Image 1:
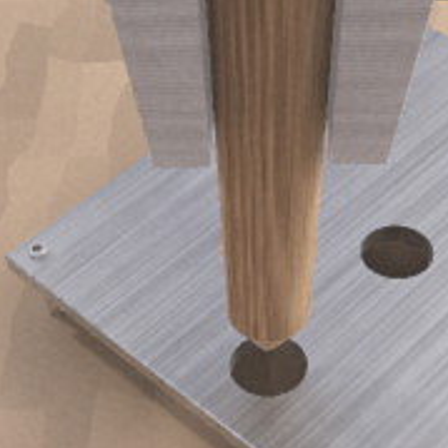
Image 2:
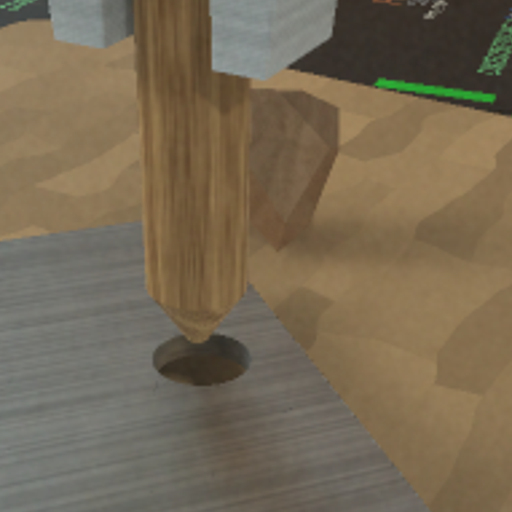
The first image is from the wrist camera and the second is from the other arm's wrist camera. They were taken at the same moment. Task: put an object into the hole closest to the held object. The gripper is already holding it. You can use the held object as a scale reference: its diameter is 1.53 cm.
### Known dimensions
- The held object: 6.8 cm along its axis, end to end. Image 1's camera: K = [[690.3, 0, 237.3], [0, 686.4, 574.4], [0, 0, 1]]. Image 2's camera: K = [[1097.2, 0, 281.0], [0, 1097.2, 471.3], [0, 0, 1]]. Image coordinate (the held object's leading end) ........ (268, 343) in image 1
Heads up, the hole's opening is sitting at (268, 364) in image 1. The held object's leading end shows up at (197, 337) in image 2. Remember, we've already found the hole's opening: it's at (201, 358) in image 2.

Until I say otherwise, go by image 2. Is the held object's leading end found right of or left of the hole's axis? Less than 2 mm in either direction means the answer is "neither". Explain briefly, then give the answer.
Tip at (197, 337), hole at (201, 358)
Gap along the axis ≈ 4.6 mm
Pushed straight in, it lands at (197, 362)
Its miss has a component of 4.0 px left
Scale that way ≈ 6.28 px/mm
Offset = 4.0 / 6.28 = 0.6 mm
Answer: neither
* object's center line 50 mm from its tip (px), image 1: (270, 75)
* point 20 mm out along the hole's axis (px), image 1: (268, 288)
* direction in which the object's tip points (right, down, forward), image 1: [0.04, 0.39, 0.92]
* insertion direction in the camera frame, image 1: [0.04, 0.39, 0.92]
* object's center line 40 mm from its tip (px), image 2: (193, 80)
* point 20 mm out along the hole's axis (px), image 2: (200, 243)
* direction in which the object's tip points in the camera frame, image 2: [-0.03, 0.79, 0.62]
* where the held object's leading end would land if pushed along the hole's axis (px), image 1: (268, 359)
